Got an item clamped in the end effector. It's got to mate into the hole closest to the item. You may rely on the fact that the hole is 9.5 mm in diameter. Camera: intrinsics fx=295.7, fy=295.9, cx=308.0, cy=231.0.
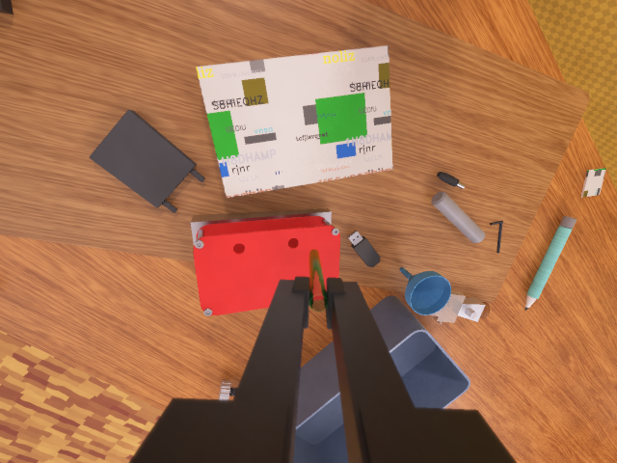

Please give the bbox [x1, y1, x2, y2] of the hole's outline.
[288, 238, 298, 248]
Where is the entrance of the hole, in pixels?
(293, 243)
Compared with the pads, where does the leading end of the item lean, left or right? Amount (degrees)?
left, 1°
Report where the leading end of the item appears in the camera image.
(314, 254)
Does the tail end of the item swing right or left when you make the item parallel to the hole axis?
right
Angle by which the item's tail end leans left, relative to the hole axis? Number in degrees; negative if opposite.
15
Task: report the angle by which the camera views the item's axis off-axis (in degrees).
11°
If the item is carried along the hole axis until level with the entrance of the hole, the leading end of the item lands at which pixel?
(304, 241)
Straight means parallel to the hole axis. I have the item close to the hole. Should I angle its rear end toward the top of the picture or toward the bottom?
Bottom
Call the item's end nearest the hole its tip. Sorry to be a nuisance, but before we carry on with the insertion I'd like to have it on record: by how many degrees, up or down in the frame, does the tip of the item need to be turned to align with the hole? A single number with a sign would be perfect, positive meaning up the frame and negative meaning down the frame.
+12°
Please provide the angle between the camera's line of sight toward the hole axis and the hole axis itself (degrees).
24°
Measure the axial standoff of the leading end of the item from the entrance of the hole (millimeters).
29.1 mm
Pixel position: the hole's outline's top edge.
(293, 238)
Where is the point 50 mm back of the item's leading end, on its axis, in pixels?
(315, 270)
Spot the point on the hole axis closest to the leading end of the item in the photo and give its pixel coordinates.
(302, 256)
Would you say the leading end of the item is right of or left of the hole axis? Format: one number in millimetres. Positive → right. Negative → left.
9.5
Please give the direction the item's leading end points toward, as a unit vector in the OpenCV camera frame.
[0.00, -0.12, 0.99]
